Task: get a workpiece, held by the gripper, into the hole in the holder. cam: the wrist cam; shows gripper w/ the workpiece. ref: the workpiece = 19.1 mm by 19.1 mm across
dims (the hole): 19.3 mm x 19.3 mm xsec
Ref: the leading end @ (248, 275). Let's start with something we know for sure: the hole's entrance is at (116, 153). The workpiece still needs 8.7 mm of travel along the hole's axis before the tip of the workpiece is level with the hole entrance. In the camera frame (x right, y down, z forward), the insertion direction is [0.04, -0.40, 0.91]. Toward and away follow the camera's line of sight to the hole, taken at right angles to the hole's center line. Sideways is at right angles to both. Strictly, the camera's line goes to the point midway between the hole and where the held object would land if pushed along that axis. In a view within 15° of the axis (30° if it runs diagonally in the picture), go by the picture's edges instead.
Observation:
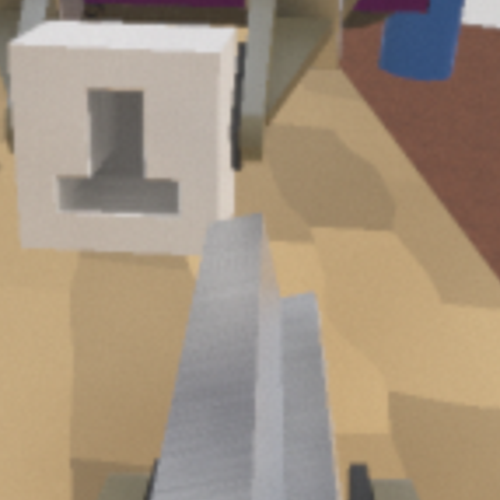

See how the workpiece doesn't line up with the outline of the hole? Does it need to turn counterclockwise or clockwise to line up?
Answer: clockwise

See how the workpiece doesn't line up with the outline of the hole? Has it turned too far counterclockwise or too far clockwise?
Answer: counterclockwise
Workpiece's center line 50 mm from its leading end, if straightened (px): (211, 414)

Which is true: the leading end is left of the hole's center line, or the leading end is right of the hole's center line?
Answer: Right

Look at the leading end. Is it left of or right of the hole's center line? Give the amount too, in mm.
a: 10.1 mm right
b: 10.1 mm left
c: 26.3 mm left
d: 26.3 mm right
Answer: d

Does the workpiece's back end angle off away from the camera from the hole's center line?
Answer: No
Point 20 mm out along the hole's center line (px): (90, 186)
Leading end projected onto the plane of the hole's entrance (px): (253, 258)
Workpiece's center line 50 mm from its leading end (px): (240, 396)
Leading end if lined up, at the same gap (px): (105, 167)

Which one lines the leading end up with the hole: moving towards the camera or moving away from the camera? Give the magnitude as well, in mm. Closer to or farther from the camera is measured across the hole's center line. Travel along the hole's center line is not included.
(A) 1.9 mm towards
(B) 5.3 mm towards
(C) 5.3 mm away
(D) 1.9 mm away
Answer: B

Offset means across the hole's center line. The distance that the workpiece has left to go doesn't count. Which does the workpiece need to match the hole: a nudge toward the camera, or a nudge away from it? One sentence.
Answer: It needs a nudge toward the camera.
